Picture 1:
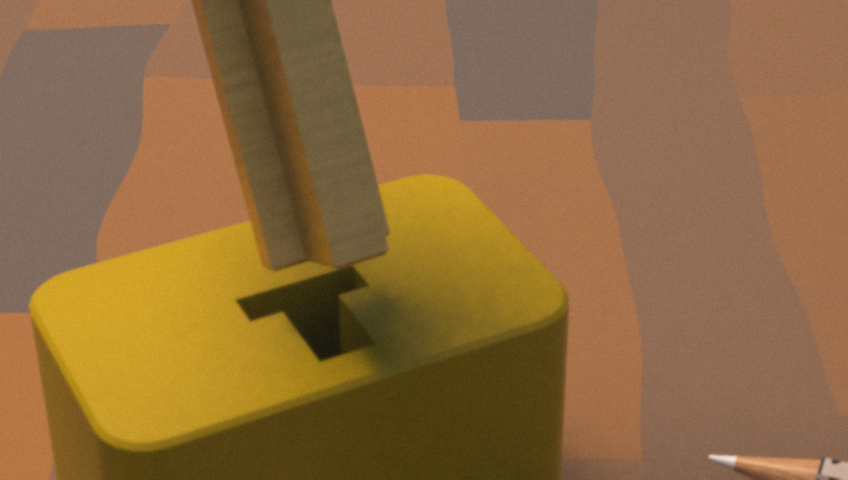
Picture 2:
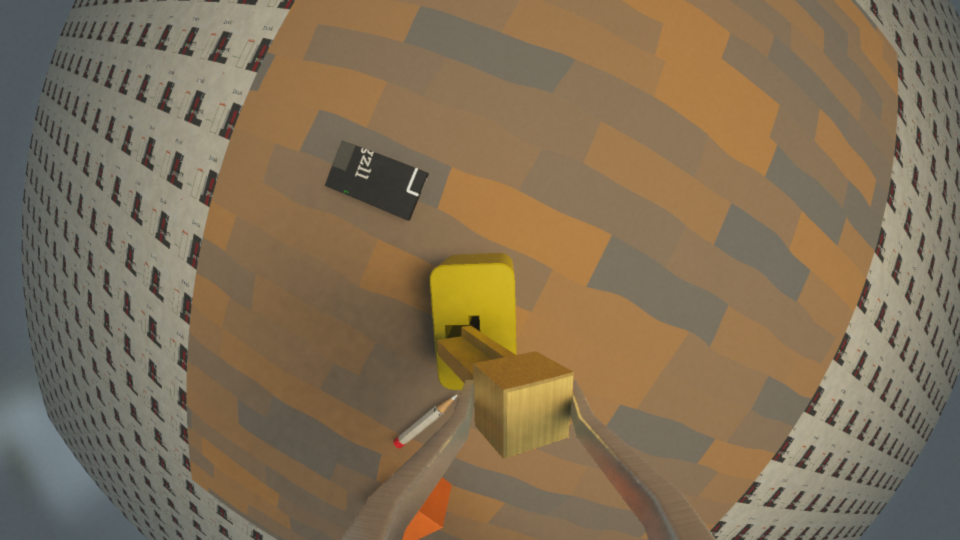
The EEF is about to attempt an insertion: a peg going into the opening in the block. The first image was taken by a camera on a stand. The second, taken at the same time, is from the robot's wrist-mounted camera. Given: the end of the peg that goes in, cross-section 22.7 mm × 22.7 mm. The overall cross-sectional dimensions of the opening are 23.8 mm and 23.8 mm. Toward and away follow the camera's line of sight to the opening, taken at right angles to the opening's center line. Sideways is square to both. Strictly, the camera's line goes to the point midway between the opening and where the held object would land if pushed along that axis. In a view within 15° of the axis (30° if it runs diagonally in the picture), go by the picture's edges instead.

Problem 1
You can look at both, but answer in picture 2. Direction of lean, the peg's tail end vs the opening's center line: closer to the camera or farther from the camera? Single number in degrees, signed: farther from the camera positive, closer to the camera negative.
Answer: -13
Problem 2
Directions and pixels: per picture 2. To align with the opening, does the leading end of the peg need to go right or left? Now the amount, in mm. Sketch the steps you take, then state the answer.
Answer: Leading end at (454, 344), opening at (462, 332)
Gap along the axis ≈ 14.7 mm
Pushed straight in, it lands at (457, 336)
Its miss has a component of 3.7 px left
Scale that way ≈ 1.49 px/mm
Offset = 3.7 / 1.49 = 2.5 mm
Answer: right, 2.5 mm
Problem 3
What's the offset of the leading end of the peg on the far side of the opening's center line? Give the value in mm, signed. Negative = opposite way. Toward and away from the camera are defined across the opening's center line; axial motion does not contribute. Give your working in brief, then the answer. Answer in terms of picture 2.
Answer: Picture 2: leading end at (454, 344), opening at (462, 332)
Picture 1: leading end at (341, 256), opening at (320, 316)
Let g be the gap along the axis, d the offset away from picture 2's camera, and s the offset to the right in picture 2
s ≈ -2.5 mm
In picture 2 it looks 9.1 mm out along the axis: 0.35 g + 0.93 d + 0.01 s = 9.1
In picture 1 it looks 10.3 mm out along the axis: 0.8 g + 0.6 s = 10.3
Solving: g = 14.8 mm, d = 4.3 mm
Answer: 4.3
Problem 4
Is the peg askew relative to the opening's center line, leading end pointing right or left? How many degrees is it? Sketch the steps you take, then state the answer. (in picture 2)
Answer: Leading end at (454, 344)
50 mm back along its center line: (486, 372)
If it were straight, that would be at (440, 380)
The difference has a component of 41.3 px right
At about 1.97 px/mm, that's 41.3 / 1.97 = 21.0 mm
Its tail end leans asin(21.0 / 50) = 25° that way, so its leading end points left
Answer: left, 25°
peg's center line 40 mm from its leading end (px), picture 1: (284, 33)
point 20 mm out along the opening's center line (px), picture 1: (316, 224)
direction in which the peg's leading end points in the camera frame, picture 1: [0.24, 0.96, 0.17]
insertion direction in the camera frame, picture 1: [0.01, 0.82, 0.57]
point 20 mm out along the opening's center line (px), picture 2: (458, 343)
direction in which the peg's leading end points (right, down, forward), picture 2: [-0.40, -0.10, 0.91]
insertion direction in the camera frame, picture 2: [0.07, -0.16, 0.98]
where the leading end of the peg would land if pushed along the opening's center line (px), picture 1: (344, 324)
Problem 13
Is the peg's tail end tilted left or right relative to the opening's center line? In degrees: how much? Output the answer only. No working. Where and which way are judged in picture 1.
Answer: left, 12°
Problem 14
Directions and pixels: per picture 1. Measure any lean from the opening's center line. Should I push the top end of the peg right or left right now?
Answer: Right
